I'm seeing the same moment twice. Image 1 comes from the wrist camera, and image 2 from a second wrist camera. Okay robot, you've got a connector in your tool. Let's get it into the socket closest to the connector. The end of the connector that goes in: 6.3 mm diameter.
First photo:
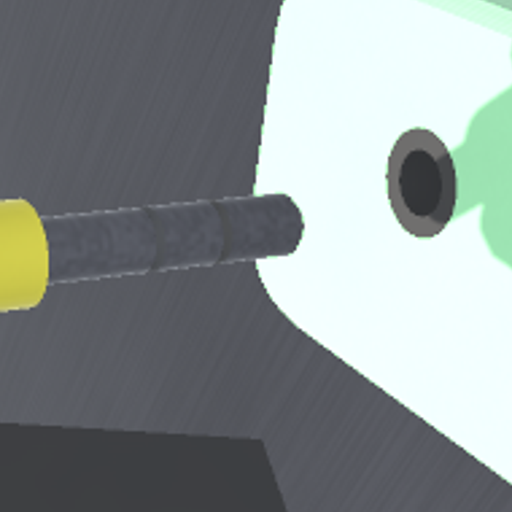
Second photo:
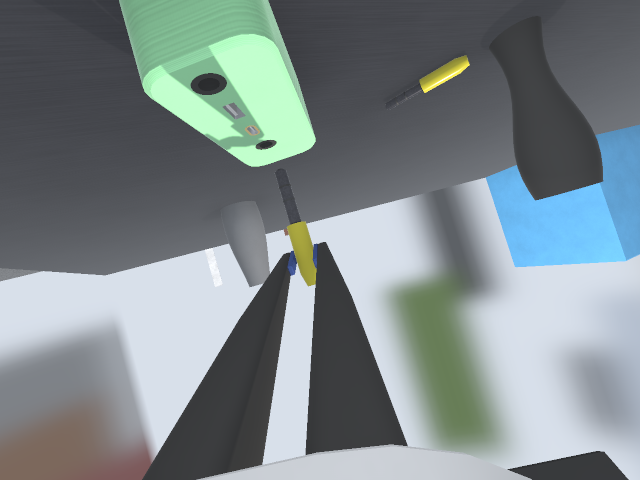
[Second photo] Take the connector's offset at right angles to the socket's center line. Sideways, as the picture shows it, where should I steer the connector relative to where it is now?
Further left

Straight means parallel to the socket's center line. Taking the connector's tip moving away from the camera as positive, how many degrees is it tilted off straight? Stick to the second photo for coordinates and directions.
2°

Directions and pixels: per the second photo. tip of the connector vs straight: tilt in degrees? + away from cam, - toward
+2°
